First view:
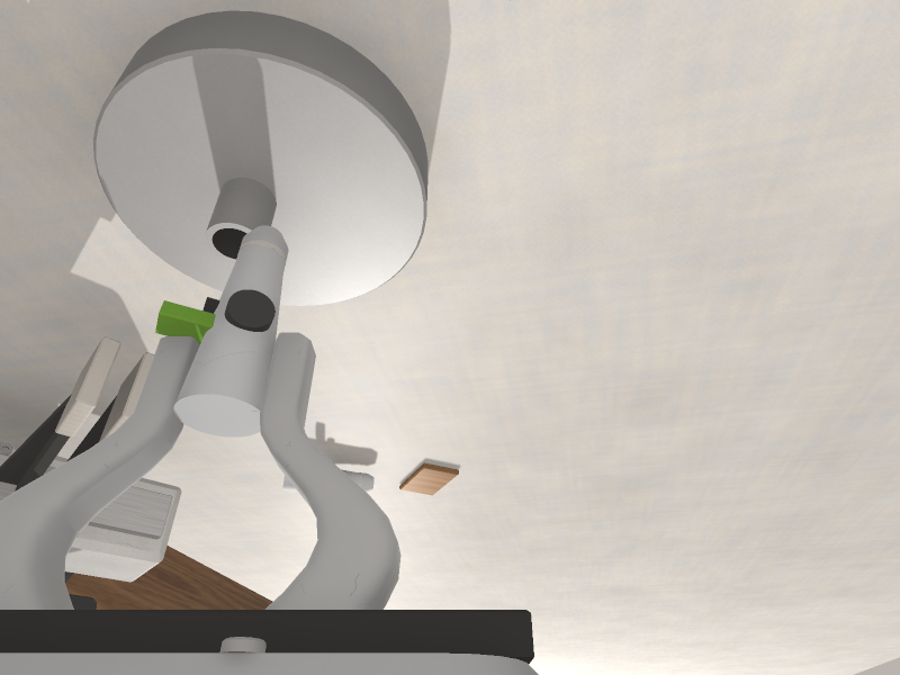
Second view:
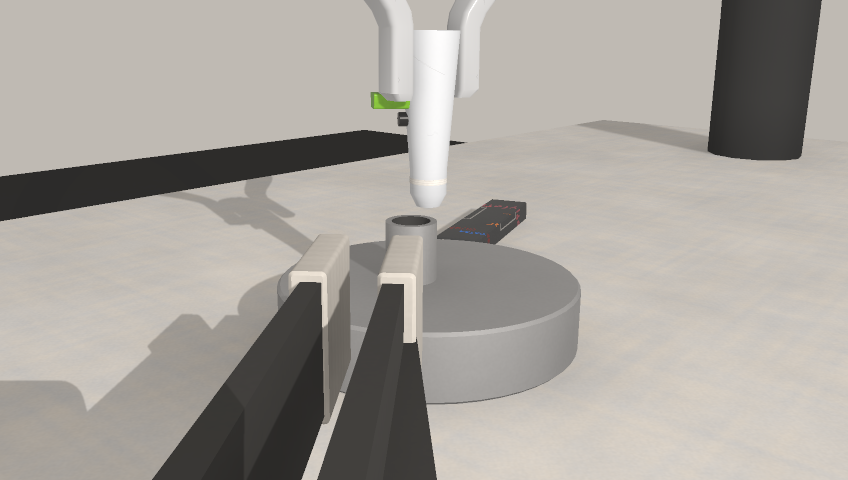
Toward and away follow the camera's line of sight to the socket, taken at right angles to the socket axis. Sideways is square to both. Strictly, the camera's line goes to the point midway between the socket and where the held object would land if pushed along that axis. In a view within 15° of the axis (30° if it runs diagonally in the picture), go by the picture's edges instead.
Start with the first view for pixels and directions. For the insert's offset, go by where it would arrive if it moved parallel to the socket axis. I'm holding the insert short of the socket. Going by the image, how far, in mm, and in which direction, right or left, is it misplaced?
6.3 mm, right
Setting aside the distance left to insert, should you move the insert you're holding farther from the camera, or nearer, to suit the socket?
Farther
